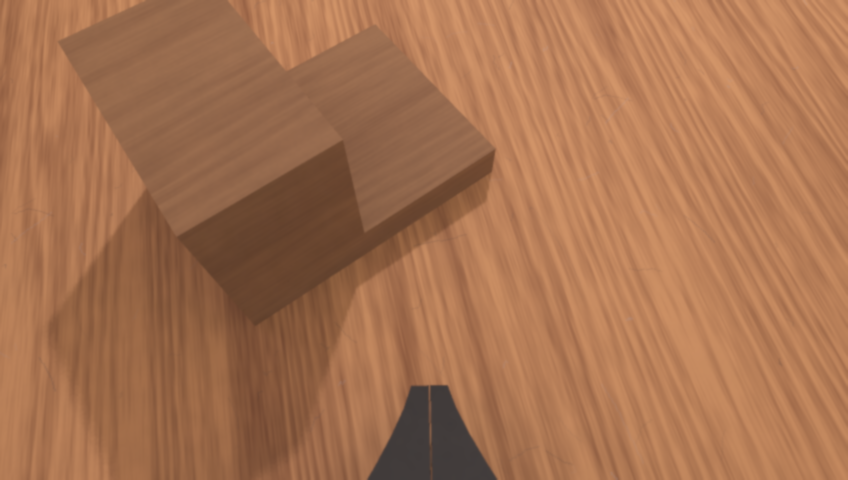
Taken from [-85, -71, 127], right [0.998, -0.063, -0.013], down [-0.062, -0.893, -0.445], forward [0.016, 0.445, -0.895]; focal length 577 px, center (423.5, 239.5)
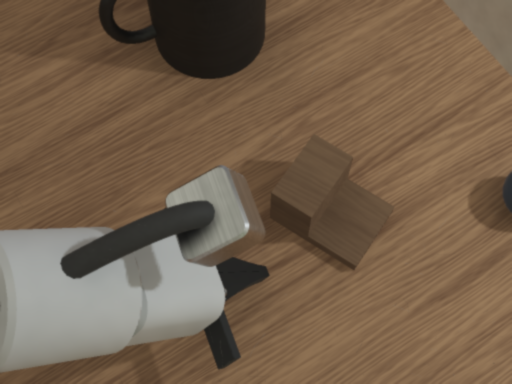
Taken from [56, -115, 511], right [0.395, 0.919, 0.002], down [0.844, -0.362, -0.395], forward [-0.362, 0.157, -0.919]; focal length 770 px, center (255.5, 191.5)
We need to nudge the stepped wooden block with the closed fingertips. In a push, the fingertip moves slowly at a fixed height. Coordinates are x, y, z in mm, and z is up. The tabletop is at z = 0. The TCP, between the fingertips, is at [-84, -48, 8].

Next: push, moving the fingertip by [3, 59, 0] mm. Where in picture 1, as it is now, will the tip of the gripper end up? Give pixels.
[424, 157]

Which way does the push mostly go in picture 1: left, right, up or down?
up

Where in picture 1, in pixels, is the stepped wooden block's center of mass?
[266, 152]

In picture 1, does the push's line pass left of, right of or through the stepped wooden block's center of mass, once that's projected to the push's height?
Right of it

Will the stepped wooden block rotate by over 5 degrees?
Yes
